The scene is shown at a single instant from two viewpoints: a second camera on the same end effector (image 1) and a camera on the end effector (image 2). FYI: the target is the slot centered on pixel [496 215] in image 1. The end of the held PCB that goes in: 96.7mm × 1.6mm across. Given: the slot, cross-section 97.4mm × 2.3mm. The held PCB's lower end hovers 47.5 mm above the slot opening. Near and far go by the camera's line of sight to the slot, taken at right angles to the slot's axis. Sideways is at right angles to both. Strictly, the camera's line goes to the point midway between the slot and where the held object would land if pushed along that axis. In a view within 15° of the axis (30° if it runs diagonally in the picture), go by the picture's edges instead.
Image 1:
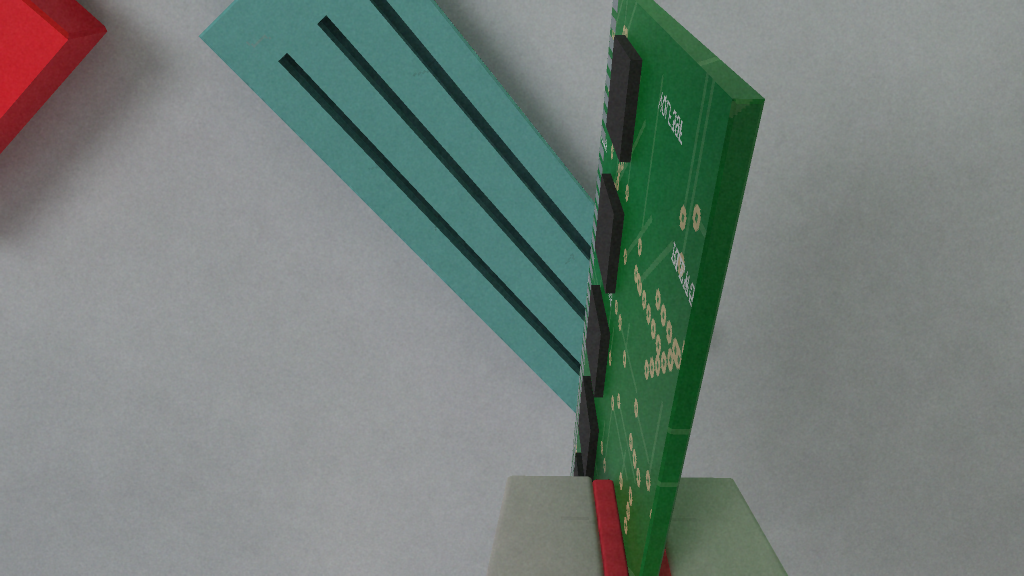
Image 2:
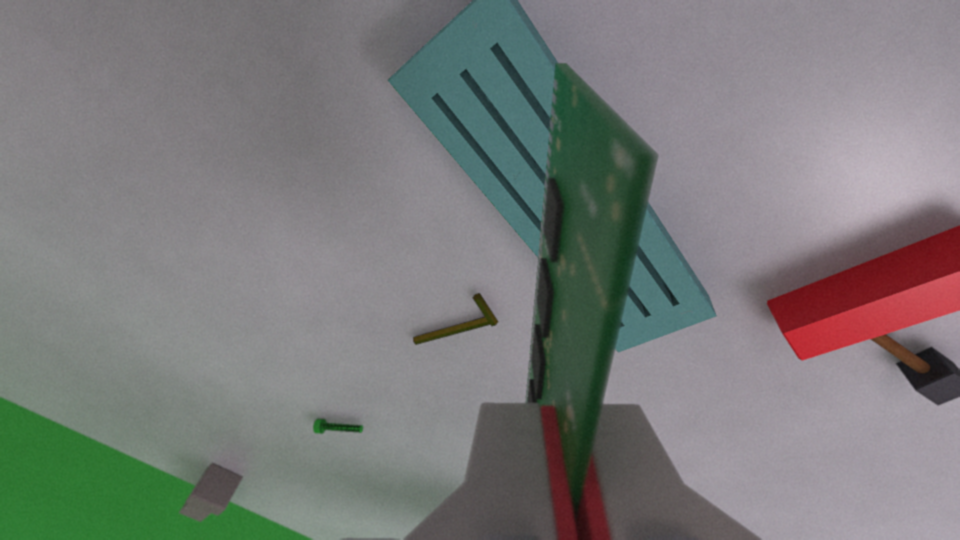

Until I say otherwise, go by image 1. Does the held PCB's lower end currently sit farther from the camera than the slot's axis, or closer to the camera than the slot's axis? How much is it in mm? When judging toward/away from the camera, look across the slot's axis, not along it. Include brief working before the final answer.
Image 1: leading end at (587, 346), slot at (496, 215)
Image 2: leading end at (536, 316), slot at (569, 212)
Let g be the gap along the axis, d the offset away from image 1's camera, and s the offset to the right in image 1
s ≈ 6.2 mm
In image 1 it looks 21.9 mm out along the axis: 0.36 g + 0.93 d - 0.06 s = 21.9
In image 2 it looks 21.0 mm out along the axis: 0.52 g - 0.84 d + 0.19 s = 21.0
Solving: g = 47.3 mm, d = 5.7 mm
So: 5.7 mm farther

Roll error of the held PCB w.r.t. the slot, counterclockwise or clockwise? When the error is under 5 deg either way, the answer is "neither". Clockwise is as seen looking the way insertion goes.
Clockwise

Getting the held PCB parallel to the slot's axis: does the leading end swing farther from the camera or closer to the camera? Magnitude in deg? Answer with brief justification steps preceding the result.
If it were straight, the held PCB would be seen about 35° from end-on
It's seen about 38° from end-on
Its tail end leans 38 - 35 = 3° farther from the camera, so its leading end points closer to the camera
So: 3 deg farther

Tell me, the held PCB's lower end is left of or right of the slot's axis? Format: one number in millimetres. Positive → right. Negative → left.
6.2

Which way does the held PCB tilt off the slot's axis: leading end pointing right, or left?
Right

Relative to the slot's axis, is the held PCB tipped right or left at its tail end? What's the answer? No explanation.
Left
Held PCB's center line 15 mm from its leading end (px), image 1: (599, 419)
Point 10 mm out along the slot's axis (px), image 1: (502, 233)
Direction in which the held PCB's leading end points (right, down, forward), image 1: [0.01, -0.54, 0.84]
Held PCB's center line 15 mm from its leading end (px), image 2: (544, 368)
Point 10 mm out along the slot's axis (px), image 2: (570, 231)
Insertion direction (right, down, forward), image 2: [0.14, -0.62, 0.77]
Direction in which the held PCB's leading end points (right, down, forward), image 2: [0.01, -0.54, 0.84]
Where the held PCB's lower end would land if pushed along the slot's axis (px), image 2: (543, 201)
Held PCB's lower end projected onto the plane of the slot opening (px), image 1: (533, 228)

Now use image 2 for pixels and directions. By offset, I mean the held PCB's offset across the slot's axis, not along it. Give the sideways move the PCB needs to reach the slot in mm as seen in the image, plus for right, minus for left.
+7.5 mm

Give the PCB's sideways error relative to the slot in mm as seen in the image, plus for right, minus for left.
-7.5 mm
